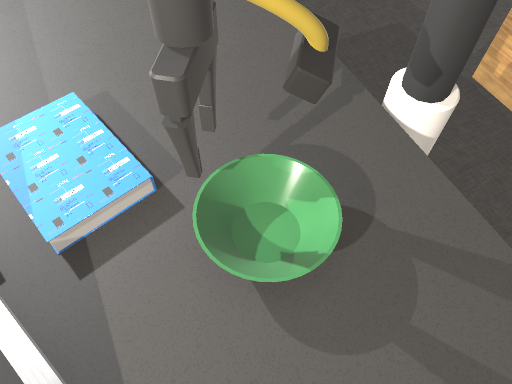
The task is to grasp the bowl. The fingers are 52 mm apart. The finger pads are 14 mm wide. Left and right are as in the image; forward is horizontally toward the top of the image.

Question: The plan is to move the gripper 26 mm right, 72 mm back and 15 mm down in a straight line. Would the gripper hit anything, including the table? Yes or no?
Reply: No
